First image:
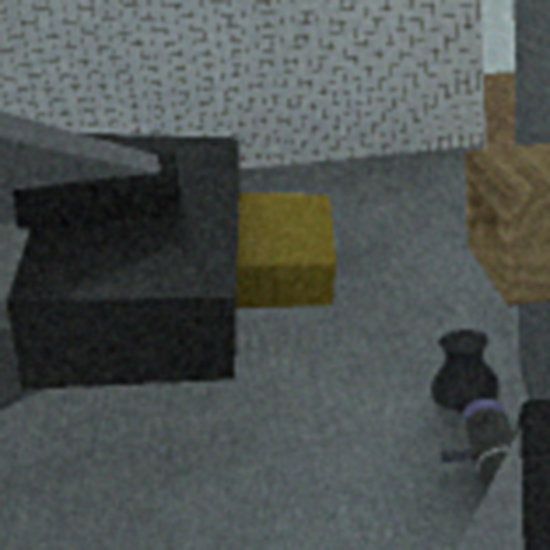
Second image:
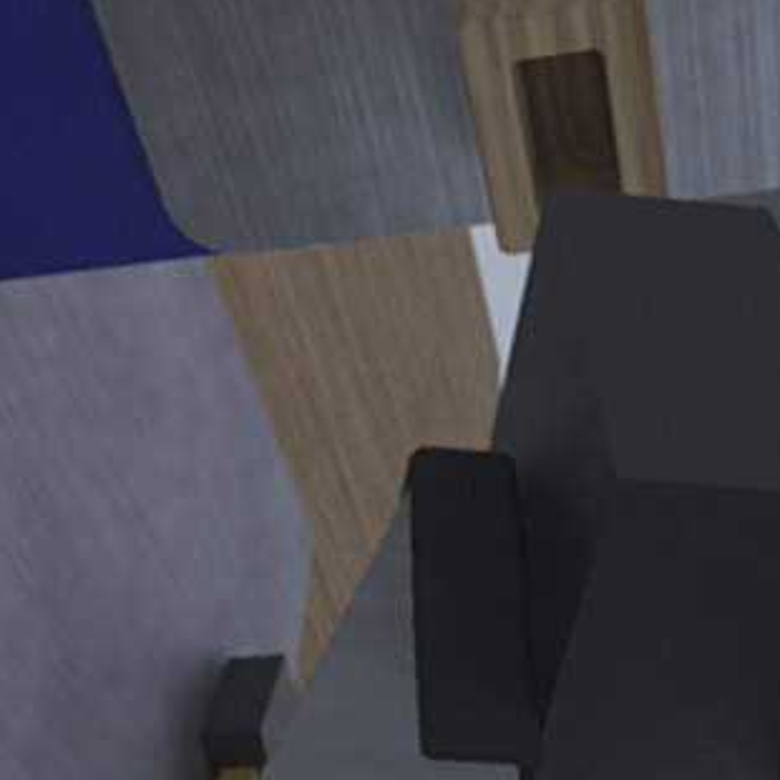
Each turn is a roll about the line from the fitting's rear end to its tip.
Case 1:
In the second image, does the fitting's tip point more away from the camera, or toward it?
Away
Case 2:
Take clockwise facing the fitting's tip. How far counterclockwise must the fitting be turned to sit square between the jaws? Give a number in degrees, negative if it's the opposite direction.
0
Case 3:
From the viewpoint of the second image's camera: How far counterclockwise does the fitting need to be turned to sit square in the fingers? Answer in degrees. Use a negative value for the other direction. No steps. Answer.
0
